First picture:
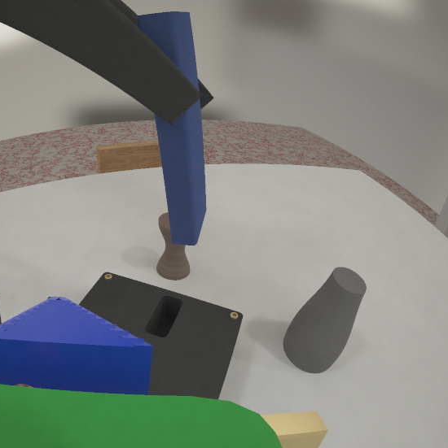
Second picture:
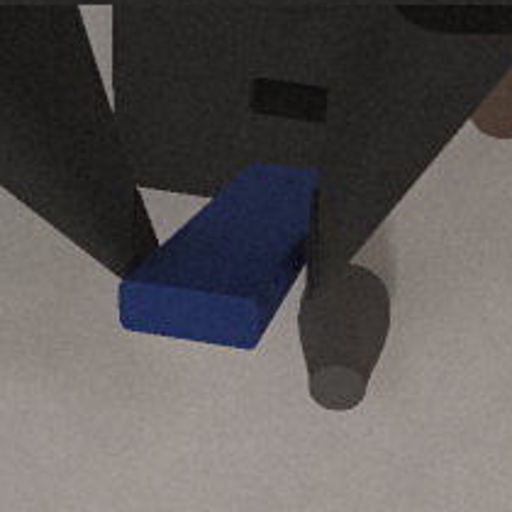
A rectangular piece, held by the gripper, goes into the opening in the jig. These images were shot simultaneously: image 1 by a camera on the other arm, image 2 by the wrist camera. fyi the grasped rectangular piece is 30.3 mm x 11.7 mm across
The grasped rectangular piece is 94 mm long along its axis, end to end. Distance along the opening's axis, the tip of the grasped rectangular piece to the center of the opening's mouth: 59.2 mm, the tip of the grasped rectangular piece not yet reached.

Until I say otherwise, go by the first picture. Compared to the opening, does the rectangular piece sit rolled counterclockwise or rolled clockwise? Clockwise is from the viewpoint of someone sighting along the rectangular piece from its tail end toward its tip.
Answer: Counterclockwise
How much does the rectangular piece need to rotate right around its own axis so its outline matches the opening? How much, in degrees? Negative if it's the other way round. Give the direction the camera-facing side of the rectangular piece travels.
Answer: -5
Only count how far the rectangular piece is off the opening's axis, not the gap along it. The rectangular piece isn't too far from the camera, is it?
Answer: Yes, it is.
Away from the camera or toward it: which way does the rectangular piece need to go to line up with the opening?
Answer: toward
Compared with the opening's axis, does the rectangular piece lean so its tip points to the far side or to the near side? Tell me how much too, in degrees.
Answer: Far side, 7 degrees
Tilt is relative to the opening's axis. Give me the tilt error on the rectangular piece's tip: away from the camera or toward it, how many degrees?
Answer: Away from the camera, 7°
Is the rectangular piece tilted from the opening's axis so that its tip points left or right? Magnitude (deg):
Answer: Right, 8 degrees
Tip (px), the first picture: [190, 224]
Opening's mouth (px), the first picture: [164, 315]
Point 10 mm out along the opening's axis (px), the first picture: [165, 303]
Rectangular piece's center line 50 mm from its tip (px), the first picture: [181, 123]
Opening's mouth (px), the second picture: [293, 101]
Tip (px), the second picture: [294, 186]
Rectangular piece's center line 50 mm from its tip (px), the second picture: [248, 241]
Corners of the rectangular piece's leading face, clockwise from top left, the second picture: [247, 162], [344, 172], [341, 209], [247, 198]
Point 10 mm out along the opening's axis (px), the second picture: [290, 110]
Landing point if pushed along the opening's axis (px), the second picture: [311, 120]
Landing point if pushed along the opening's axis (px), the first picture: [179, 309]
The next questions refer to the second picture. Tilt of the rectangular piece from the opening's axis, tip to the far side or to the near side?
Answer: Far side
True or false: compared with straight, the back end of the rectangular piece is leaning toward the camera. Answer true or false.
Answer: true
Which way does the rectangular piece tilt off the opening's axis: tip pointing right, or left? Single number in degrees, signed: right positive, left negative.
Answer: 9
